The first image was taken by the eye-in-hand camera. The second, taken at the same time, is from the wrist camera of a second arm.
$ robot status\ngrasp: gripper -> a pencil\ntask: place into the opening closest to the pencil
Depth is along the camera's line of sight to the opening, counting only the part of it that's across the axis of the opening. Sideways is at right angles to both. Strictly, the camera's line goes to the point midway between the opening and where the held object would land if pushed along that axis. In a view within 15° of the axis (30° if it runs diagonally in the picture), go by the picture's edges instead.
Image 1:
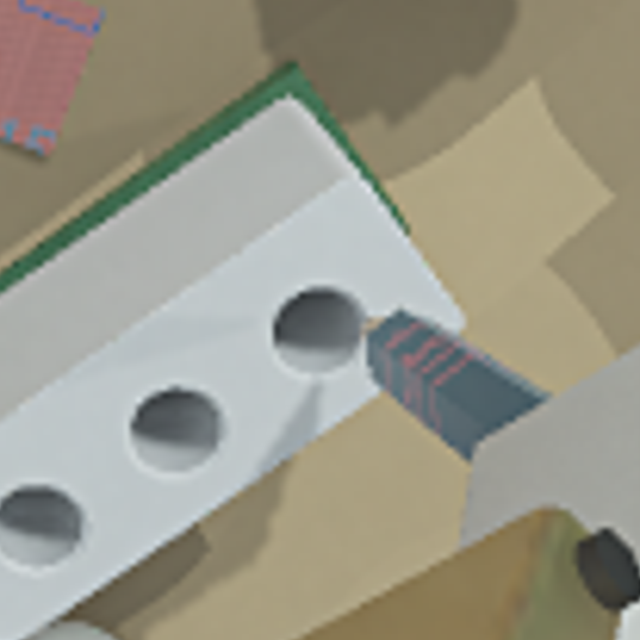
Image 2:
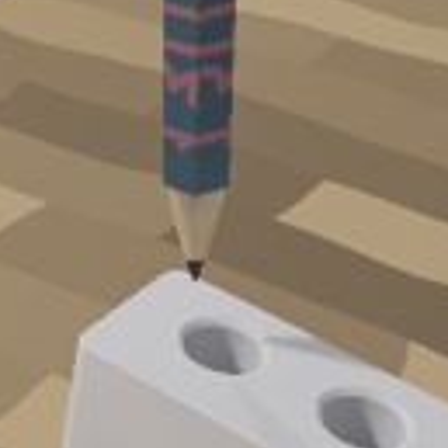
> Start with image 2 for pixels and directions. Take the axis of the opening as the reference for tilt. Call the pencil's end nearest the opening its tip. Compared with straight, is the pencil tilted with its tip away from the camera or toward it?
It's tilted with its tip away from the camera.
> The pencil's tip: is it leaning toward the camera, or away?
away
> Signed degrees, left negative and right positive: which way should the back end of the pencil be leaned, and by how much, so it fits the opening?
+8.5°
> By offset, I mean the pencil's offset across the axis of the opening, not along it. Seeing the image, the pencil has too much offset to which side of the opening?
The left
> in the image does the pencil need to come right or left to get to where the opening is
right
